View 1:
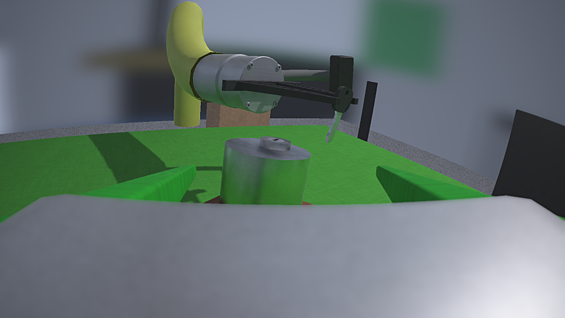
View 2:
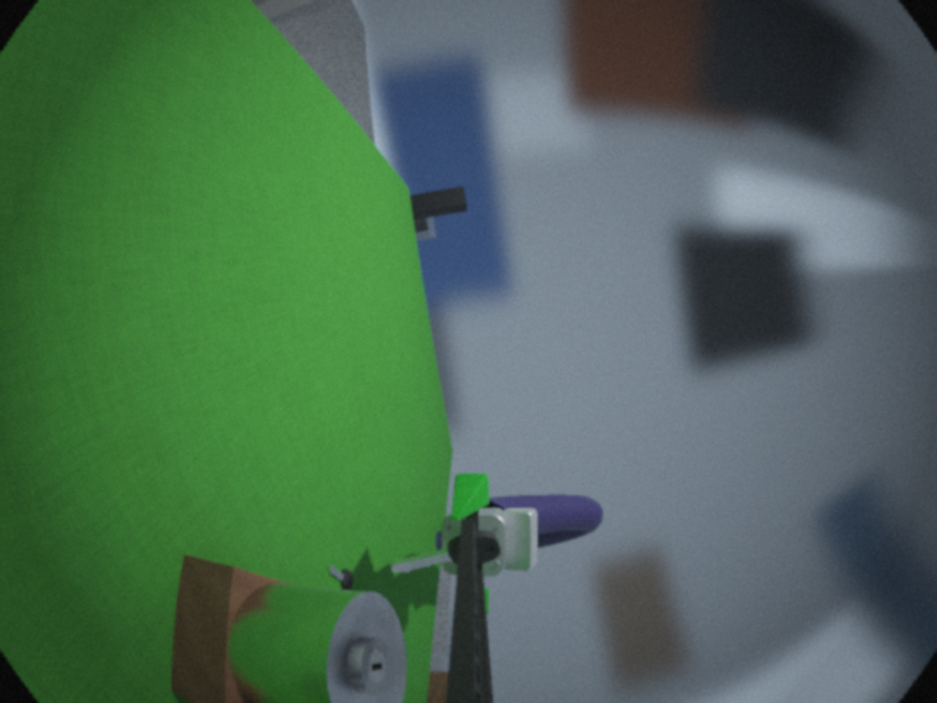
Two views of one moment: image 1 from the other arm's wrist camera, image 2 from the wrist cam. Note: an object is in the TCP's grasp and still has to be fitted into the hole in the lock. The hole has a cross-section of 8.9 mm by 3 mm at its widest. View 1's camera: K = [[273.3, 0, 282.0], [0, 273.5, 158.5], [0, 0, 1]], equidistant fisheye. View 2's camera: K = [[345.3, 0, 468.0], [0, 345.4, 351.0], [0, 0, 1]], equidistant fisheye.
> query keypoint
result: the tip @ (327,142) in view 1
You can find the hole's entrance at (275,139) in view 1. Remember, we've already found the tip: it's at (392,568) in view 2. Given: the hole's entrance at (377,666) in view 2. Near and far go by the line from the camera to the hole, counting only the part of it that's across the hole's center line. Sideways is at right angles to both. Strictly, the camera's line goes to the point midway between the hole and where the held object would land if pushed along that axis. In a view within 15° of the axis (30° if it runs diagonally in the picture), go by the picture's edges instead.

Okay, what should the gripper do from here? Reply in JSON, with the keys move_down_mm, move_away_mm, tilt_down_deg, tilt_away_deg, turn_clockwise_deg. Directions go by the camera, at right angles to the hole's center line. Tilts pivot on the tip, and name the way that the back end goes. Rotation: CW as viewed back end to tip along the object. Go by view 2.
{"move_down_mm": 42.2, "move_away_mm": 0.1, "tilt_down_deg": 10, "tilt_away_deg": -1, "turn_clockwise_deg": -22}
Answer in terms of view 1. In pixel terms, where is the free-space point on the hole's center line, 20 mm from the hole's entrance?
(279,115)
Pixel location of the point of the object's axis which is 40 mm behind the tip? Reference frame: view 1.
(345,92)
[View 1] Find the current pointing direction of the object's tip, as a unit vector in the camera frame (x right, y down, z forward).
[-0.30, 0.90, 0.31]
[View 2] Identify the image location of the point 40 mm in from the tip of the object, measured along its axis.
(488,545)
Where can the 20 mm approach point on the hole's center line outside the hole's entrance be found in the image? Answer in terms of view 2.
(427,670)
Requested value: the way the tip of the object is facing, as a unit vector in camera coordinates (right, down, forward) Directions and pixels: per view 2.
[-0.95, 0.31, -0.02]
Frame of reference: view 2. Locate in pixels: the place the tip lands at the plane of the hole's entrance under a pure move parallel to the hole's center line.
(376,568)
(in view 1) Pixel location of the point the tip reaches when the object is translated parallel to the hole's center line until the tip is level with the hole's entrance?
(325,151)
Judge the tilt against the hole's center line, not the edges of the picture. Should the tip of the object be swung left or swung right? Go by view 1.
It should be swung right.
